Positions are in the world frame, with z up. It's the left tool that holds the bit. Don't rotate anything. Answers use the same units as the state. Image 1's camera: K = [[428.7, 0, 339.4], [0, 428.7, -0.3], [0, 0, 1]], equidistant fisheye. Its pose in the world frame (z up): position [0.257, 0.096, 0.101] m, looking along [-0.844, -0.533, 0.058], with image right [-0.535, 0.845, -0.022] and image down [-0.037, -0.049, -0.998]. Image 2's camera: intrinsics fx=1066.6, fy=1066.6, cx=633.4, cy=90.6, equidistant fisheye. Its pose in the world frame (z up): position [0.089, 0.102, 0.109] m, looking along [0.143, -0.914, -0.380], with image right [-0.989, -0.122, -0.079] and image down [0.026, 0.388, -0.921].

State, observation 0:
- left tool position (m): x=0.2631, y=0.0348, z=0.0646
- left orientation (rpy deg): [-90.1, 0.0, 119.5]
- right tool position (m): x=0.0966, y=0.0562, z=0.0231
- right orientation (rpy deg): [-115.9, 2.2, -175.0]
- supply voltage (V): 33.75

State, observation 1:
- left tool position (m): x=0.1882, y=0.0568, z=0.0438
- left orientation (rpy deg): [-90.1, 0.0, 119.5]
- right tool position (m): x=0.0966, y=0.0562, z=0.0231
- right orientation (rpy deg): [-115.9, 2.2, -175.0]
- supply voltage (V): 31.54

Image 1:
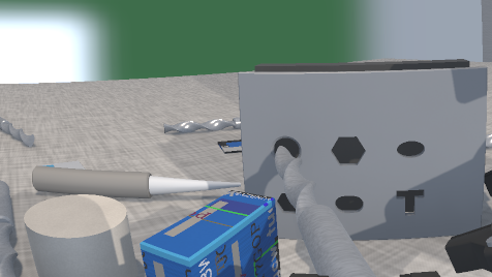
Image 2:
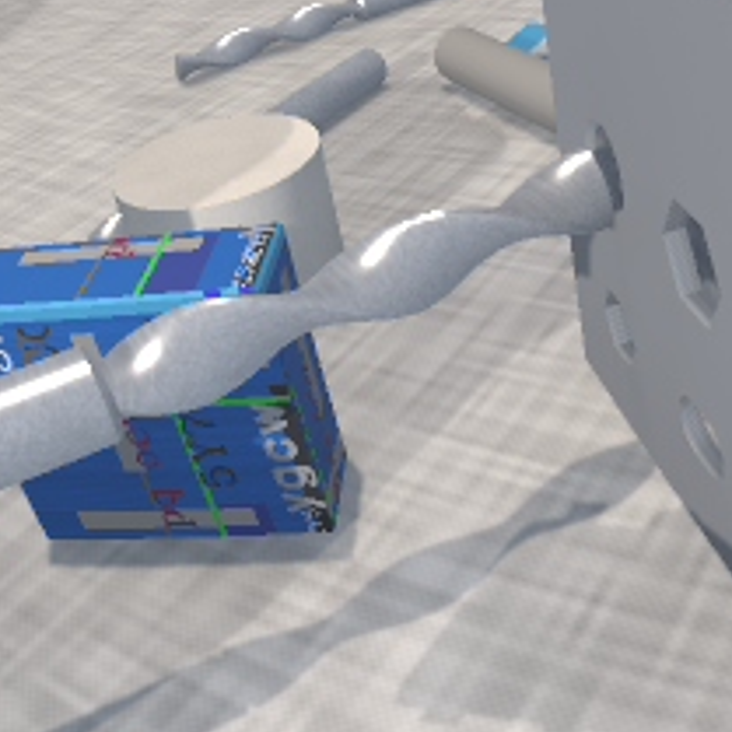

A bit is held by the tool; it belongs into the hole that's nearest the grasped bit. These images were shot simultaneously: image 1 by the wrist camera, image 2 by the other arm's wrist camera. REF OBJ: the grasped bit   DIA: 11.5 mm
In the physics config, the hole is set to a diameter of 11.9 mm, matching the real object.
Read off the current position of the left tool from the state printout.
x=0.1882, y=0.0568, z=0.0438
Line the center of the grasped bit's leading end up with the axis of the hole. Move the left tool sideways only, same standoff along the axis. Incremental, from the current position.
x=0.0000, y=0.0000, z=0.0023
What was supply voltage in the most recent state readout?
31.54 V
